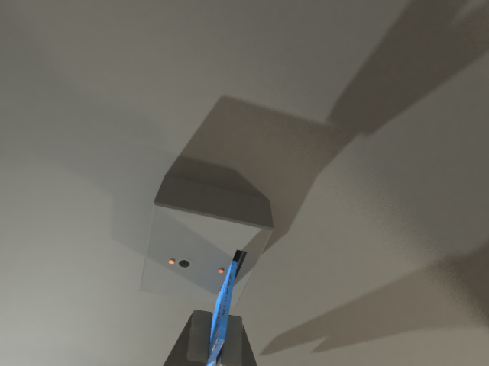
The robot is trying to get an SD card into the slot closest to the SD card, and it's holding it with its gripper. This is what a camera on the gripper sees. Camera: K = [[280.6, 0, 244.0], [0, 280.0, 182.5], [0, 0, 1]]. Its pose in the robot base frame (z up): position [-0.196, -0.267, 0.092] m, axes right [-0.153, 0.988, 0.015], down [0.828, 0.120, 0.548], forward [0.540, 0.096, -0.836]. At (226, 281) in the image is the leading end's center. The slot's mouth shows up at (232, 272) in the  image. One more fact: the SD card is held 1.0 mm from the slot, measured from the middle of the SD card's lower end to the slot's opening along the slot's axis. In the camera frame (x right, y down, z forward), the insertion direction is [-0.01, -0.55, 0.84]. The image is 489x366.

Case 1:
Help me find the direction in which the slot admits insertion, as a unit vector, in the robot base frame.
[0.00, 0.00, -1.00]

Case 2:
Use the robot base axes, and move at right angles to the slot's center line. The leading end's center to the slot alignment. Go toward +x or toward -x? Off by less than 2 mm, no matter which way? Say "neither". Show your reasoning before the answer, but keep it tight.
Move to the right ≈ 2.3 mm, along [-0.10, 0.99, 0.00]
Move further from the camera ≈ -4.2 mm, along [0.99, 0.10, 0.00]
x: 2.3 × -0.1 + -4.2 × 0.99 = -4.4 mm
So: -x

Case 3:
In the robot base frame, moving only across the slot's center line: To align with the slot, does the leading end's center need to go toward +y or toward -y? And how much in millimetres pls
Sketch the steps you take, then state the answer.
Move to the right ≈ 2.3 mm, along [-0.10, 0.99, 0.00]
Move further from the camera ≈ -4.2 mm, along [0.99, 0.10, 0.00]
y: 2.3 × 0.99 + -4.2 × 0.1 = 1.9 mm
So: +y, 1.9 mm

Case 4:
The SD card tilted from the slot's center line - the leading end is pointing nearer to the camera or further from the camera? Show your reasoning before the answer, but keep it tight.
If it were straight, the SD card would be seen about 53° from end-on
It's seen about 48° from end-on
Its rear end leans 53 - 48 = 5° nearer to the camera, so its leading end points further from the camera
So: Further

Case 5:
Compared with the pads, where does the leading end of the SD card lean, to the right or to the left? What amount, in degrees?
Right, 8 deg

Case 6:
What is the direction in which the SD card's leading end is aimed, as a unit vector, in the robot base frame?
[0.08, 0.12, -0.99]

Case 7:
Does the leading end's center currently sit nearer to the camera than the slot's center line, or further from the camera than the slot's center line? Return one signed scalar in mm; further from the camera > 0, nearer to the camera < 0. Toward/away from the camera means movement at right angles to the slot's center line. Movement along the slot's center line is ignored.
4.2

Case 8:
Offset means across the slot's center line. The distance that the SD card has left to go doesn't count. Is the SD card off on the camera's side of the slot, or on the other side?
the other side

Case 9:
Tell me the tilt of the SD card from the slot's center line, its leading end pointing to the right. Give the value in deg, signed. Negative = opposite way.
7

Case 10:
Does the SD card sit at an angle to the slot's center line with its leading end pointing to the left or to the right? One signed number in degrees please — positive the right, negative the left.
7

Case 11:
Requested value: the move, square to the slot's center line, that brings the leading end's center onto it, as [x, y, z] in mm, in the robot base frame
[-4.4, 1.9, 0.0]

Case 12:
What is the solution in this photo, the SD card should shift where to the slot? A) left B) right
B

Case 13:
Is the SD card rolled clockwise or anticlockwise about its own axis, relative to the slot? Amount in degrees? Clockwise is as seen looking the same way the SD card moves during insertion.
0 deg
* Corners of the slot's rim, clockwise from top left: (236, 249), (247, 251), (229, 293), (219, 291)
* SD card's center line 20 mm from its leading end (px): (217, 326)
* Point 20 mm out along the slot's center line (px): (231, 320)
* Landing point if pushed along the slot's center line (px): (226, 279)
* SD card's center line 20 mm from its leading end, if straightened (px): (224, 329)
